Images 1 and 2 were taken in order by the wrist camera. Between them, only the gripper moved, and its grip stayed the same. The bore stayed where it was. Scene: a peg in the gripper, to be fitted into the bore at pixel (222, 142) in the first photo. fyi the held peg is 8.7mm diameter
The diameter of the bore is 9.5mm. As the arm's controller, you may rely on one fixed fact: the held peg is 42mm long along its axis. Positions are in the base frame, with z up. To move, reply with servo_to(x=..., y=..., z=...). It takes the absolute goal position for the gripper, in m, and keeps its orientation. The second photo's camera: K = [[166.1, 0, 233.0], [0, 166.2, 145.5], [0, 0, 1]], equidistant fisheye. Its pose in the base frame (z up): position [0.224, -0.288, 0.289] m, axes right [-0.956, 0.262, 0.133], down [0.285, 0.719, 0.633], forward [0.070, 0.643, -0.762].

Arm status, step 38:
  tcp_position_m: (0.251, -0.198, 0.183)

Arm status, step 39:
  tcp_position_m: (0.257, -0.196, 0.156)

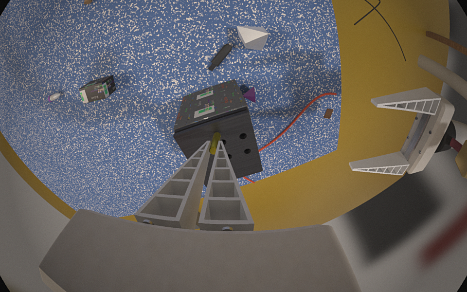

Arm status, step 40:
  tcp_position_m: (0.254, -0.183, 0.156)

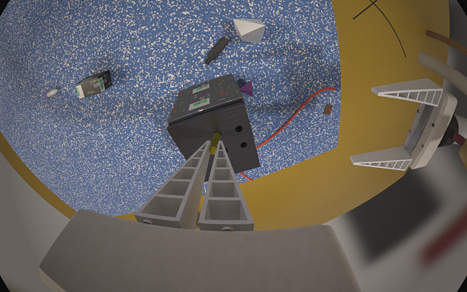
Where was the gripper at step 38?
(0.251, -0.198, 0.183)

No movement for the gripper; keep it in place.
servo_to(x=0.254, y=-0.183, z=0.156)
